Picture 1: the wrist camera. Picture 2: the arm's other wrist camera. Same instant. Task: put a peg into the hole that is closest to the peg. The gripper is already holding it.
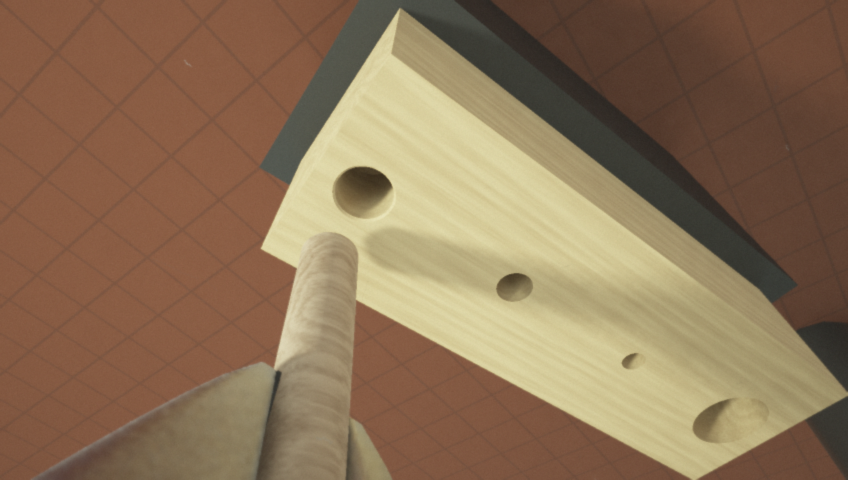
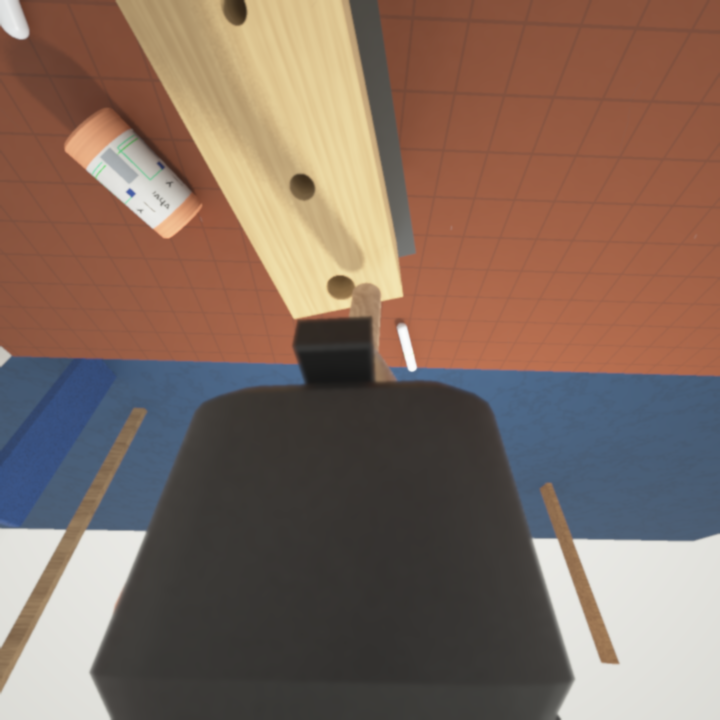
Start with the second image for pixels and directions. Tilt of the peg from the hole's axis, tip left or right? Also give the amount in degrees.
4 deg right
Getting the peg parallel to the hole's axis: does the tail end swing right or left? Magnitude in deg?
4 deg right
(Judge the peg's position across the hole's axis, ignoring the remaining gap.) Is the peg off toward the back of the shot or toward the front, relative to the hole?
Toward the front
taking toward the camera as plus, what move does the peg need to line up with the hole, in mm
-4.0 mm
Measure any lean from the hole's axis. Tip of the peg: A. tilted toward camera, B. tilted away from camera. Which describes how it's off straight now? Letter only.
B
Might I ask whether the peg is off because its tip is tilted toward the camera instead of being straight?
No
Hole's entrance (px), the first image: [364, 194]
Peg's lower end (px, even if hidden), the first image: [330, 251]
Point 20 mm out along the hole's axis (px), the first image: [355, 241]
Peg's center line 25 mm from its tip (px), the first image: [320, 322]
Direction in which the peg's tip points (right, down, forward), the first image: [-0.07, -0.55, 0.83]
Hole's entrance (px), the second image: [340, 287]
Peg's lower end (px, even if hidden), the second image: [367, 292]
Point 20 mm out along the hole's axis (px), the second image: [338, 315]
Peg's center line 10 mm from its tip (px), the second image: [365, 306]
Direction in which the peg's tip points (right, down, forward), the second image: [0.08, -0.73, 0.68]
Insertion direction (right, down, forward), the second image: [0.01, -0.75, 0.66]
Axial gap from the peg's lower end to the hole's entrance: 8.3 mm
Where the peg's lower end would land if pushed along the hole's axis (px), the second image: [367, 282]
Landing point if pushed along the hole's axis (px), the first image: [335, 233]
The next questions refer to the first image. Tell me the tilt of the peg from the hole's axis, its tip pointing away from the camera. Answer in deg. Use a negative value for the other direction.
2
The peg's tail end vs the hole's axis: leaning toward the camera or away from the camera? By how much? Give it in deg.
2 deg toward
